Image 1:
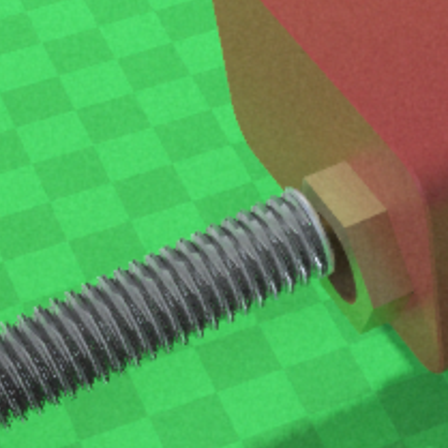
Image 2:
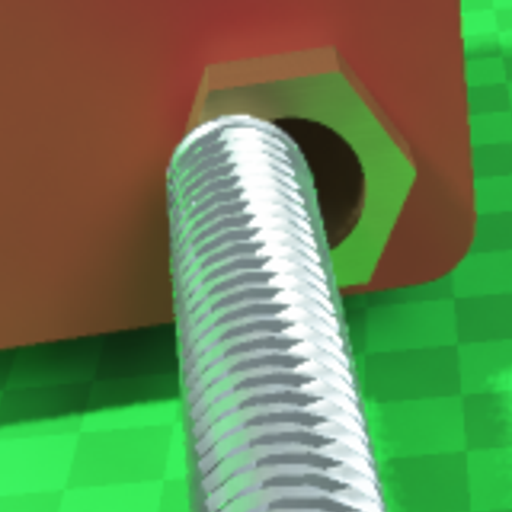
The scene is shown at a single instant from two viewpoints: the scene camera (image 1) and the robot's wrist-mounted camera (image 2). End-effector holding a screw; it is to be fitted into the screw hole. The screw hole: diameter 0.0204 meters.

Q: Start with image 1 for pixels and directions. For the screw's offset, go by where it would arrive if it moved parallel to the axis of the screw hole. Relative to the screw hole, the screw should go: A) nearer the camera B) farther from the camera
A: A
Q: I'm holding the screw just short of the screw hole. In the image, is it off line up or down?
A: up
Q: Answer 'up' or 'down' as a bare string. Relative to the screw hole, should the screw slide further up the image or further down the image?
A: down
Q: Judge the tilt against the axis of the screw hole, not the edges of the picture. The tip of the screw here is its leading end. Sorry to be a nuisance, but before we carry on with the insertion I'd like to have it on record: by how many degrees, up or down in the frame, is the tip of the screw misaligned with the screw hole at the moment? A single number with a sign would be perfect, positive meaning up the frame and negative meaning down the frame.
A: +3°
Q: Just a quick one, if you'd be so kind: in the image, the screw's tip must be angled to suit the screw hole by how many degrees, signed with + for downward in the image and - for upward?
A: +3°
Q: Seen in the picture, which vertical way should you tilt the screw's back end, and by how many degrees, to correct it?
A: Up, 3°
